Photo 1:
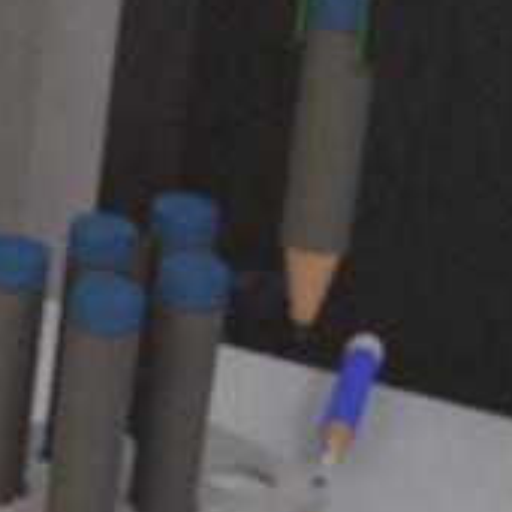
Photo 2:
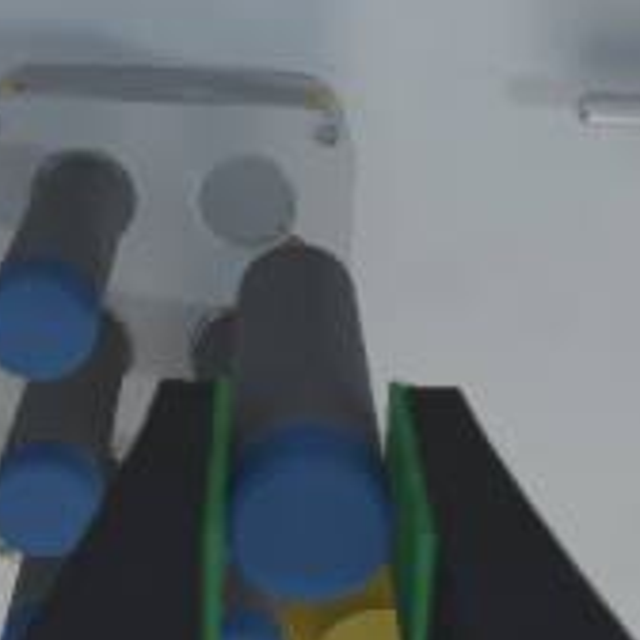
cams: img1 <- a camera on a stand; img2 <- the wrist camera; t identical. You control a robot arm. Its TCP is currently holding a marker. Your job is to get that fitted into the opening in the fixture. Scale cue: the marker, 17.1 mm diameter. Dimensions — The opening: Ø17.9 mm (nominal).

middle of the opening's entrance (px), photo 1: [239, 475]
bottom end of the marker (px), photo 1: [299, 342]
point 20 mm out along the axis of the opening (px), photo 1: [250, 405]
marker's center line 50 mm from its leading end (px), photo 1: [326, 154]
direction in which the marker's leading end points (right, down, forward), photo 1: [-0.12, 0.90, 0.43]
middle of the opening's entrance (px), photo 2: [244, 204]
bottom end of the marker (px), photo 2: [292, 238]
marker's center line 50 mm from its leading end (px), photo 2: [300, 365]
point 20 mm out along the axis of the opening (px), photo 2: [245, 237]
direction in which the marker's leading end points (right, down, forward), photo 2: [-0.01, -0.38, 0.93]
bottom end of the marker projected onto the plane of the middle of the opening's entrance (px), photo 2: [284, 172]
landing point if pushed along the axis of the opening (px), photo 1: [276, 479]
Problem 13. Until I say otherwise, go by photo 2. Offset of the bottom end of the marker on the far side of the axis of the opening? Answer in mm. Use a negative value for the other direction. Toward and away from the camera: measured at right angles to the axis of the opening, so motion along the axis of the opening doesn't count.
-6
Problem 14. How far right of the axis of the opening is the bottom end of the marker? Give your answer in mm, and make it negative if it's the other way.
8
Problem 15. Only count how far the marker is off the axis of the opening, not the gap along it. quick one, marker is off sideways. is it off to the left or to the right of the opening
to the right
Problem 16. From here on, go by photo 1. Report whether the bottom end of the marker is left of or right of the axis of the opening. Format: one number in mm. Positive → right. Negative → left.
10
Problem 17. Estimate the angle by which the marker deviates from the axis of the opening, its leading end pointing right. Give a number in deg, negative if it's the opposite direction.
1
